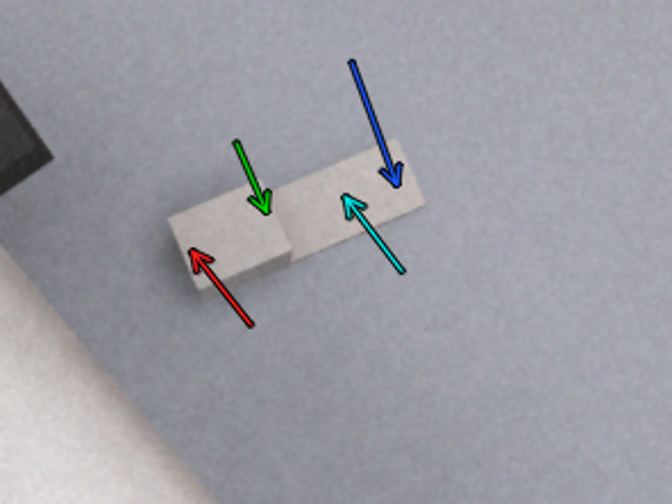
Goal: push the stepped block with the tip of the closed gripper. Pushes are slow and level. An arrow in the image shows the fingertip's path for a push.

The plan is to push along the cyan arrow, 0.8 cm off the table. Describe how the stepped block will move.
It slides, and turns counterclockwise by about 20° (seen from above).
